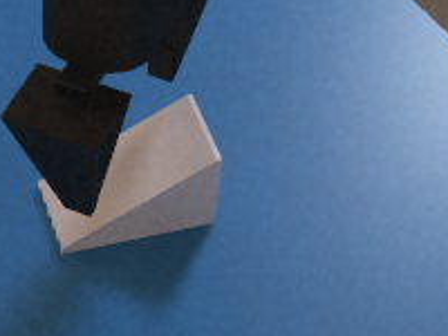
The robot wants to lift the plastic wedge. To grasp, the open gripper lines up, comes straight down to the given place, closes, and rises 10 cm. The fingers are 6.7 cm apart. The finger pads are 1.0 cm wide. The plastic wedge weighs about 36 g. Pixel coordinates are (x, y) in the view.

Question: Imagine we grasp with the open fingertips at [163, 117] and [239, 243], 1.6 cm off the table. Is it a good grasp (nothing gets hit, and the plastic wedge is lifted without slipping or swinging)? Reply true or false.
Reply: true
